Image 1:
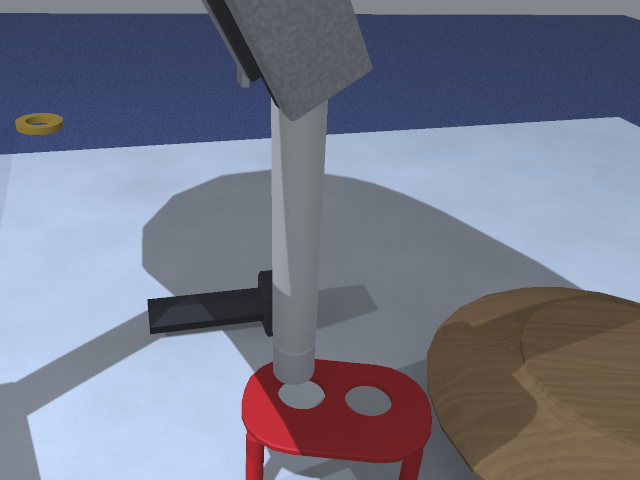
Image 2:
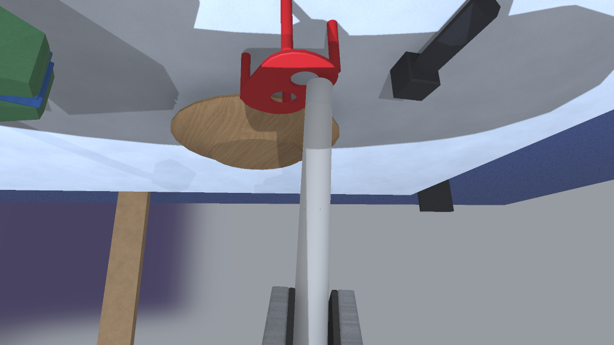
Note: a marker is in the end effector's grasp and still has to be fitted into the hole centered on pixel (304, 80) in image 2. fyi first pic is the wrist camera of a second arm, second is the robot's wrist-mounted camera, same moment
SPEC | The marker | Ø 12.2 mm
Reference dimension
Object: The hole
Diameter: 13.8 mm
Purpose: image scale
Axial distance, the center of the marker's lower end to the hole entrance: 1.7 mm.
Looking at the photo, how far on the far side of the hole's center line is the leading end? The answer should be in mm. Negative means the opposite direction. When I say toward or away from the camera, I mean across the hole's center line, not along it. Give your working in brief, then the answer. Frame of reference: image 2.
Image 2: leading end at (319, 84), hole at (304, 80)
Image 1: leading end at (293, 371), hole at (301, 391)
Let g be the gap along the axis, d the offset away from image 2's camera, and s the offset to the right in image 2
s ≈ 6.9 mm
In image 2 it looks 2.0 mm out along the axis: 0.84 g + 0.55 d - 0.02 s = 2.0
In image 1 it looks -2.9 mm across the axis (right is positive): 0.82 d - 0.57 s = -2.9
Solving: g = 1.7 mm, d = 1.3 mm
Answer: 1.3
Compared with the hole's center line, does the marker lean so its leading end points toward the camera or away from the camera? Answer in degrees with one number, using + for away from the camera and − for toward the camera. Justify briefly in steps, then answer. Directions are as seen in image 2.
If it were straight, the marker would be seen about 58° from end-on
It's seen about 53° from end-on
Its rear end leans 58 - 53 = 5° toward the camera, so its leading end points away from the camera
Answer: 5
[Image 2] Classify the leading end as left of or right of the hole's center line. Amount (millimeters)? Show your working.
Leading end at (319, 84), hole at (304, 80)
Gap along the axis ≈ 1.7 mm
Pushed straight in, it lands at (319, 81)
Its miss has a component of 14.9 px right
Scale that way ≈ 2.16 px/mm
Offset = 14.9 / 2.16 = 6.9 mm
Answer: right, 6.9 mm
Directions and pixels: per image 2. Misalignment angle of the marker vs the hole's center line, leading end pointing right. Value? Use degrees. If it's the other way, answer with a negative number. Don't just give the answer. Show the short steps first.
Leading end at (319, 84)
50 mm back along its center line: (315, 186)
If it were straight, that would be at (324, 188)
The difference has a component of 9.2 px left
At about 2.43 px/mm, that's 9.2 / 2.43 = 3.8 mm
Its rear end leans asin(3.8 / 50) = 4° that way, so its leading end points right
Answer: 4
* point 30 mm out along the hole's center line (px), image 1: (308, 308)
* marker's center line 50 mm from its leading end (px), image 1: (296, 236)
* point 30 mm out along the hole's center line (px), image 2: (306, 140)
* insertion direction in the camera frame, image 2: [-0.03, -0.96, 0.28]
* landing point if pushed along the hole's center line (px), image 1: (293, 375)
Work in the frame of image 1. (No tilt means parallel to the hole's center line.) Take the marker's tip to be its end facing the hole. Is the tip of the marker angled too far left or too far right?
Too far right
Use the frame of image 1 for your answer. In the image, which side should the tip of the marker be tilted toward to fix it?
Left
